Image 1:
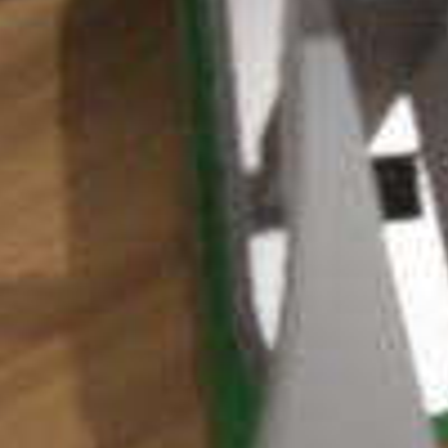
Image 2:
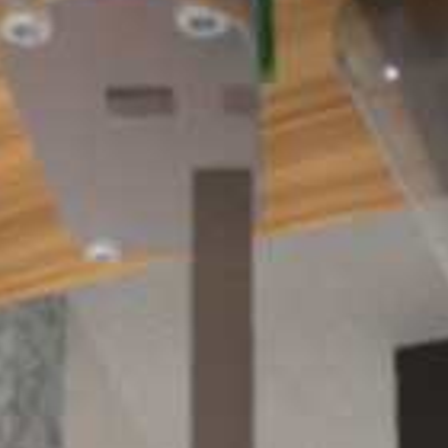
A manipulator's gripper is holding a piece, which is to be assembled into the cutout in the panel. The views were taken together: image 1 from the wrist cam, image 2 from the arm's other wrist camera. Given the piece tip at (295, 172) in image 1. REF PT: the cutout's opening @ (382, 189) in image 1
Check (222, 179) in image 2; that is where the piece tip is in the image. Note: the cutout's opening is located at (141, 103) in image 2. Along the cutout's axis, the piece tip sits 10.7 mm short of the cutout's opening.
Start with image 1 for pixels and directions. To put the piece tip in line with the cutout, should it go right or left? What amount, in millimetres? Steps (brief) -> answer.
Leading end at (295, 172), cutout at (382, 189)
Gap along the axis ≈ 10.7 mm
Pushed straight in, it lands at (285, 189)
Its miss has a component of 96.8 px left
Scale that way ≈ 9.47 px/mm
Offset = 96.8 / 9.47 = 10.2 mm
Answer: right, 10.2 mm
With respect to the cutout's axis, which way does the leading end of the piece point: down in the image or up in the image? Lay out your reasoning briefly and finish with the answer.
Leading end at (295, 172)
50 mm back along its center line: (357, 50)
If it were straight, that would be at (358, 65)
The difference has a component of 15.8 px up in the image
At about 11.74 px/mm, that's 15.8 / 11.74 = 1.3 mm
Its tail end leans asin(1.3 / 50) = 1° that way, so its leading end points down in the image
Answer: down
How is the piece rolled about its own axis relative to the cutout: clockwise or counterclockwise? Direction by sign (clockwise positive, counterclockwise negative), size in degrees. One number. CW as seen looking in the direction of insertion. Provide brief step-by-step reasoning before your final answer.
Across its leading end, its midline runs from (258, 174) to (331, 170)
Matched to the cutout, that would run from (258, 176) to (331, 169)
So it's rolled about 3° clockwise
Answer: 3
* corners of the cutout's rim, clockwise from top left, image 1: (339, 158), (416, 149), (425, 219), (346, 228)
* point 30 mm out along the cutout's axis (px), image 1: (427, 137)
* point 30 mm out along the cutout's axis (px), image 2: (136, 322)
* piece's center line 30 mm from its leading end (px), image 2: (222, 411)
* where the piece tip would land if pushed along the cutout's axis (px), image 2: (222, 105)
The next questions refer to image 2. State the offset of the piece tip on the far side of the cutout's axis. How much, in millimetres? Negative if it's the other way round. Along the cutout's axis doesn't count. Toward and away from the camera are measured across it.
0.3
